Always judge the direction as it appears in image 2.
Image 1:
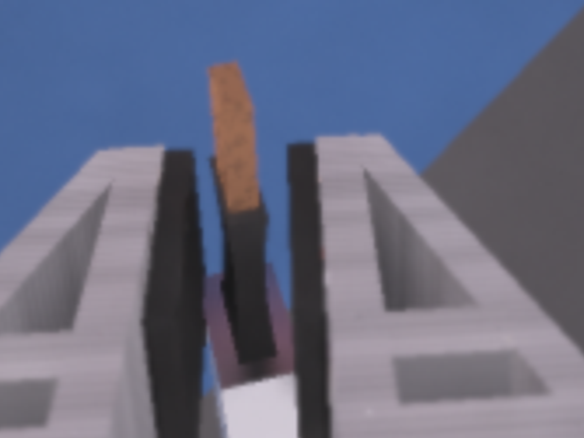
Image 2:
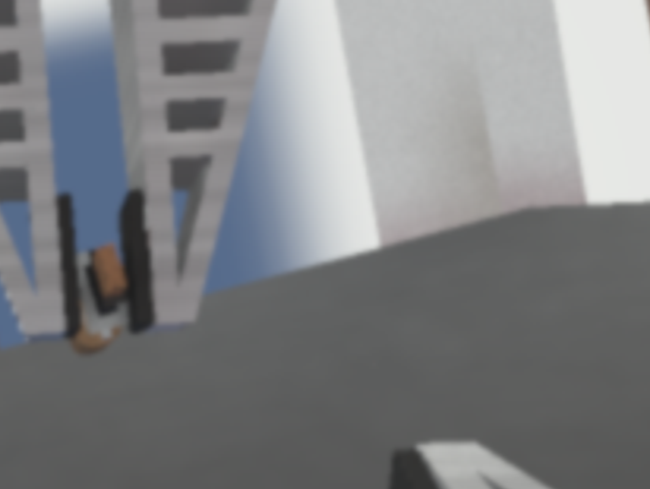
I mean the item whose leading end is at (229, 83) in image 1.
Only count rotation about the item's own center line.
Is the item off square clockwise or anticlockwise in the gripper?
Anticlockwise
